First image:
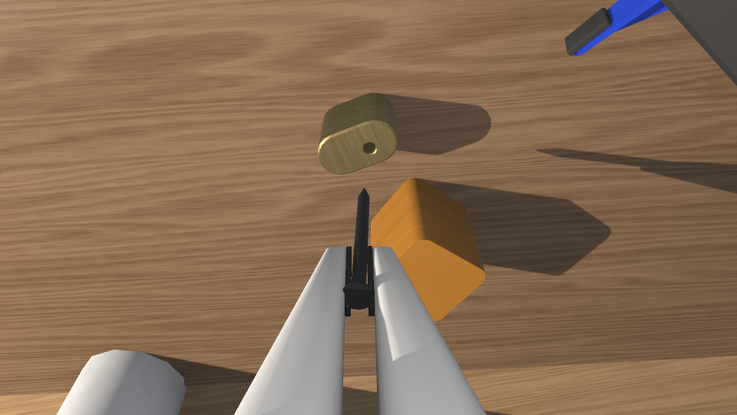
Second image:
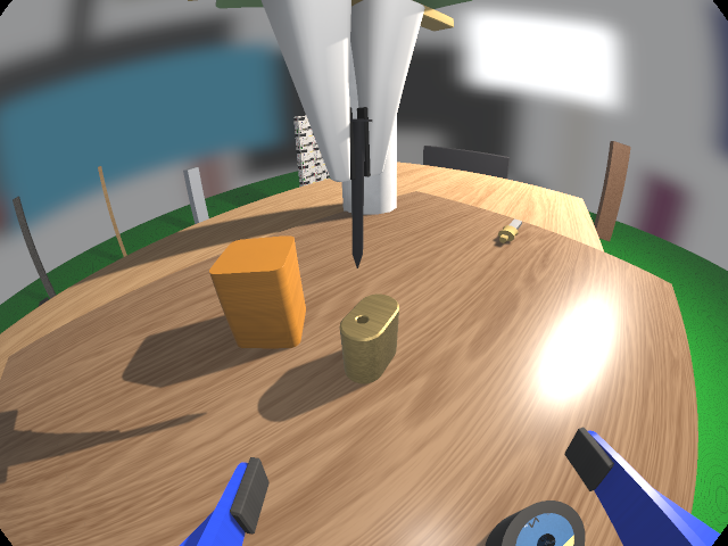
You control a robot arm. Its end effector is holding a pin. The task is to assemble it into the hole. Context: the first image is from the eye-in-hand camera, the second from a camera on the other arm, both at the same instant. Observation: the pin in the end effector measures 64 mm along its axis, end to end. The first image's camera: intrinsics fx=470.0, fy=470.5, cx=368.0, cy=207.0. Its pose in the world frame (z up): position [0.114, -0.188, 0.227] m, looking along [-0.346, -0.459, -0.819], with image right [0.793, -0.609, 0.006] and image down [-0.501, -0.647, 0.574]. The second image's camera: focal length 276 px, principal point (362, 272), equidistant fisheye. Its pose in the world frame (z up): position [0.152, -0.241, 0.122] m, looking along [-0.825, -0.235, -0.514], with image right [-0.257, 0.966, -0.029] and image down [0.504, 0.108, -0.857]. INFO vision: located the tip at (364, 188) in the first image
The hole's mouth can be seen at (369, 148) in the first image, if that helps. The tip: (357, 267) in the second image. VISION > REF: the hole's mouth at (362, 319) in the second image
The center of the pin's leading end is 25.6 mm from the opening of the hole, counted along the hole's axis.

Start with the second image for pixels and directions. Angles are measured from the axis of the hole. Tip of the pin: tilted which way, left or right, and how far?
2° to the left

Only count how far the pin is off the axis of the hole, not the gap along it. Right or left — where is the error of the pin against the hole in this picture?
Left

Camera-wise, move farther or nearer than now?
Nearer

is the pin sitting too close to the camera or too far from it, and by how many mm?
too far from the camera, 6 mm
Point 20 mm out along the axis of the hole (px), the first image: (370, 170)
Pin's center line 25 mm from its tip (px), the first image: (362, 223)
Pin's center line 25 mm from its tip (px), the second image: (357, 215)
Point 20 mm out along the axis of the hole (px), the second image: (360, 285)
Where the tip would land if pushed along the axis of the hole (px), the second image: (359, 311)
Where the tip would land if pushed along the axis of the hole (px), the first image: (364, 159)
